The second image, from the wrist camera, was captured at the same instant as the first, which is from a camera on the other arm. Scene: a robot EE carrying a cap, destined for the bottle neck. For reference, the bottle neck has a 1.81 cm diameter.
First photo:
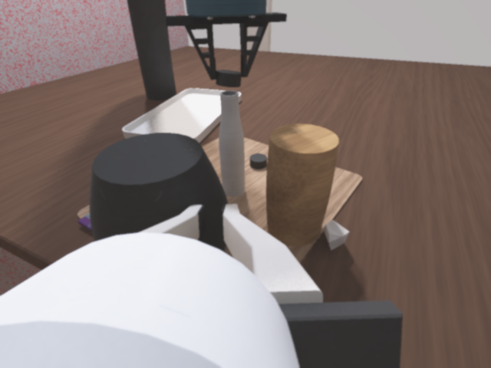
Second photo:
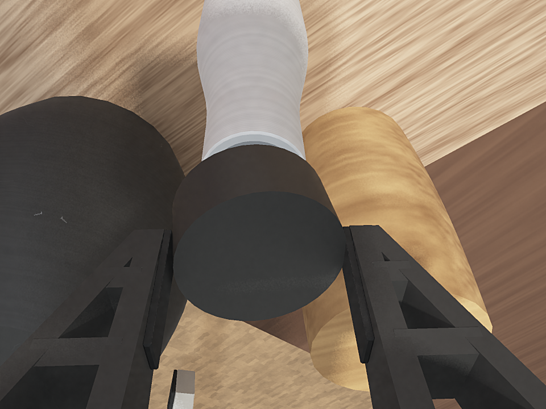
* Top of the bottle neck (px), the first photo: [229, 93]
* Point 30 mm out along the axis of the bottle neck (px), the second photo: [255, 330]
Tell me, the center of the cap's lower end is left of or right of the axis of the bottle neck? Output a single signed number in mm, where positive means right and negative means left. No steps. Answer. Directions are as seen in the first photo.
-0.6
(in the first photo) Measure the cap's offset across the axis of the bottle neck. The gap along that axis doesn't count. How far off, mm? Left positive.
0.6 mm
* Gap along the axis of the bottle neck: 7.8 mm
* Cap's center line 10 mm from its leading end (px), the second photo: [260, 253]
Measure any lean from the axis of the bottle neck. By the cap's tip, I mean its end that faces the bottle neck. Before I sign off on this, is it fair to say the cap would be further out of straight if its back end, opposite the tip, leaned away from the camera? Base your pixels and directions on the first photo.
Yes
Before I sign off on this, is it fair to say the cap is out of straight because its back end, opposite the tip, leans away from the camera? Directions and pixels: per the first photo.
Yes
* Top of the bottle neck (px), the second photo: [254, 178]
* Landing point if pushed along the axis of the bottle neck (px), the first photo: [228, 93]
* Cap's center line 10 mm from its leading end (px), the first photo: [228, 73]
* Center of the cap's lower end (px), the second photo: [250, 210]
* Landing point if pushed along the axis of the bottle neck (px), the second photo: [250, 179]
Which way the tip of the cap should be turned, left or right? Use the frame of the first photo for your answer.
It should be turned to the right.
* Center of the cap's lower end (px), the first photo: [228, 85]
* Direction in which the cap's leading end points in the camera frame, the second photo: [-0.18, -0.59, 0.79]
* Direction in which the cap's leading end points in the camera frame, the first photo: [-0.10, 0.87, 0.48]
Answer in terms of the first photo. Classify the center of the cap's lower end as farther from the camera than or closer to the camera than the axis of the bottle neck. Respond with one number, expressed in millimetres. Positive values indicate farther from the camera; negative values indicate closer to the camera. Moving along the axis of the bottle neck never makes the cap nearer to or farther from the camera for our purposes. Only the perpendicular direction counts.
-0.4
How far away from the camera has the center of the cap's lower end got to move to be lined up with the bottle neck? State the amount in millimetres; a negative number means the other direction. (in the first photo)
0.4
